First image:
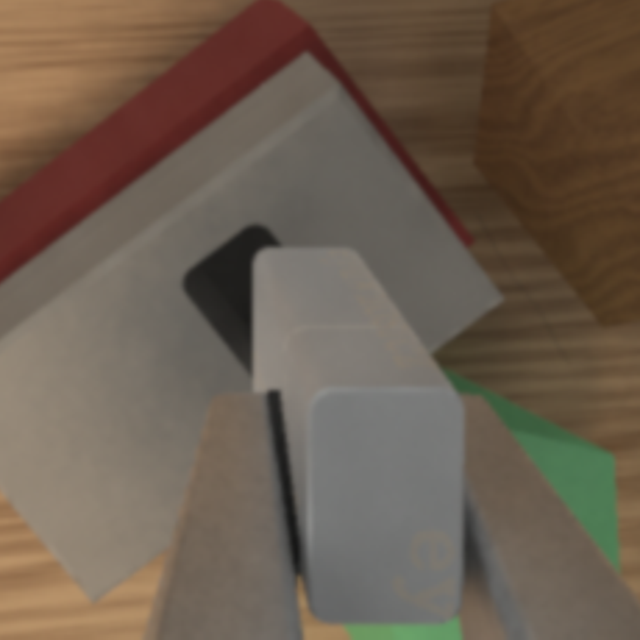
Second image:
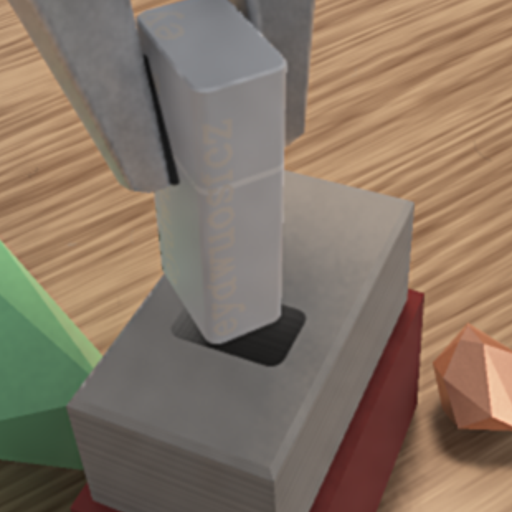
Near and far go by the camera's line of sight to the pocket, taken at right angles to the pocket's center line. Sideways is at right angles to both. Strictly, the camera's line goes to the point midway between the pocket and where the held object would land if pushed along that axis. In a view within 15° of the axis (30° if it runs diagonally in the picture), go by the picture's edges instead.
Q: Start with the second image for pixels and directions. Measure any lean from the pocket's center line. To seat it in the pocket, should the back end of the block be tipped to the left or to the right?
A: left
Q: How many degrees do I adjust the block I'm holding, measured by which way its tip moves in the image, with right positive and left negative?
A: 2°
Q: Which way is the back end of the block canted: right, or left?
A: It's canted right.
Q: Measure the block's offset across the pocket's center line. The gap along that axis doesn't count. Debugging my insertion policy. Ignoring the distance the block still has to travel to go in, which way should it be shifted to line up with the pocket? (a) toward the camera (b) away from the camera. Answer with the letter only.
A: b
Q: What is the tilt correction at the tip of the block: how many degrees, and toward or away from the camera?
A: 3° toward the camera
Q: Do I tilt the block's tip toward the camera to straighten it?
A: Yes.
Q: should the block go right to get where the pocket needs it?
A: yes
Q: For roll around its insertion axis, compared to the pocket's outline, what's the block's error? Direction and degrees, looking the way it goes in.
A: Clockwise 38°
